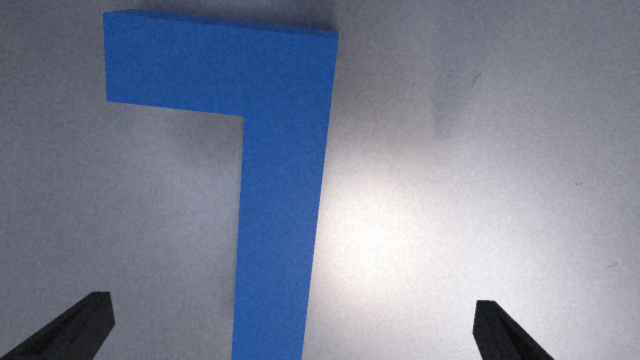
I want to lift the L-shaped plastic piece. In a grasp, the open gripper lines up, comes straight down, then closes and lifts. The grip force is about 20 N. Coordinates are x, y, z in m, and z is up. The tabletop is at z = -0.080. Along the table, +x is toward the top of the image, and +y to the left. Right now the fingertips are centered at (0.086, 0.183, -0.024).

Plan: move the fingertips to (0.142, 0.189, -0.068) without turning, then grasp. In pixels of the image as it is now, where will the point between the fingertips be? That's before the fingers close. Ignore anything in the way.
(282, 56)

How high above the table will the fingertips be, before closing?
0.012 m

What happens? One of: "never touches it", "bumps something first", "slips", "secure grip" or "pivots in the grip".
bumps something first
